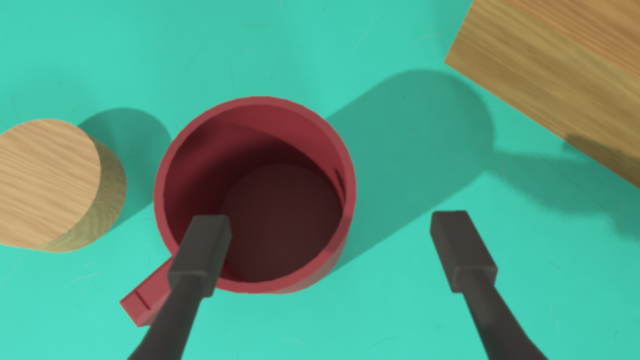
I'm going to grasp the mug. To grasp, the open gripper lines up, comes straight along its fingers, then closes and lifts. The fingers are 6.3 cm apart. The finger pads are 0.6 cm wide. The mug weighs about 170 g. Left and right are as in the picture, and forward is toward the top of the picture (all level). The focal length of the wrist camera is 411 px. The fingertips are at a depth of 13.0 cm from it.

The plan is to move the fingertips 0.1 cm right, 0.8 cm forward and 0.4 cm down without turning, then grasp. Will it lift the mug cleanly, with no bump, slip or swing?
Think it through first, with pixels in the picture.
Open fingertips: (238, 205) and (429, 200)
Their height above the table: 8.5 cm
Way in: clear.
Between the pads: nothing. They close 0.8 cm to the side of it.
Answer: No

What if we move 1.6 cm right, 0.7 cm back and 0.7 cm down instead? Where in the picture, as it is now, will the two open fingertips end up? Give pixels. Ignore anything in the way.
(281, 250) and (474, 246)

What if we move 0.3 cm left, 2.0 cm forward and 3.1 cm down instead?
(244, 188) and (401, 185)

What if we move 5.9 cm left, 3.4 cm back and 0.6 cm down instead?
(42, 336) and (243, 333)

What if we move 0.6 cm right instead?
(250, 226) and (450, 222)

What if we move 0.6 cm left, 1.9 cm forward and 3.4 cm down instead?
(237, 193) and (392, 190)

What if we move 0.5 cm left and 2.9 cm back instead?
(208, 322) and (420, 319)
